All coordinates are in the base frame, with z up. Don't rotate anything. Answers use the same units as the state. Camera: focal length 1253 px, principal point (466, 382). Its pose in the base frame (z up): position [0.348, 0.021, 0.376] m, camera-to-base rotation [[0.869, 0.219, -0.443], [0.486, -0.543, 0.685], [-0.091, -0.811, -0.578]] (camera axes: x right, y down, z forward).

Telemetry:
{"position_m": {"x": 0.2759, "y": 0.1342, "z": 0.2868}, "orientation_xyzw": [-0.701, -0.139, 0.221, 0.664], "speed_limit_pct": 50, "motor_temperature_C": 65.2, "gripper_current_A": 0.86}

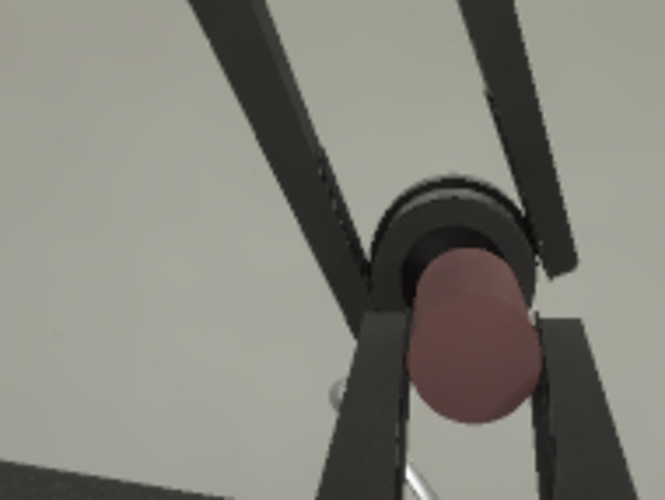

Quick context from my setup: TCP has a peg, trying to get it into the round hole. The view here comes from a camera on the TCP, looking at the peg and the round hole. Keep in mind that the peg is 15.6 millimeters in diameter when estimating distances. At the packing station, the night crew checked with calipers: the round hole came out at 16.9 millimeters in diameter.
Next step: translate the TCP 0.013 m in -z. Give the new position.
{"x": 0.2759, "y": 0.1342, "z": 0.2738}

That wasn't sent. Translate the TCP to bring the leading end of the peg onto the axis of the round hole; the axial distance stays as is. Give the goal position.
{"x": 0.2740, "y": 0.1339, "z": 0.2887}

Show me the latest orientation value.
[-0.701, -0.139, 0.221, 0.664]
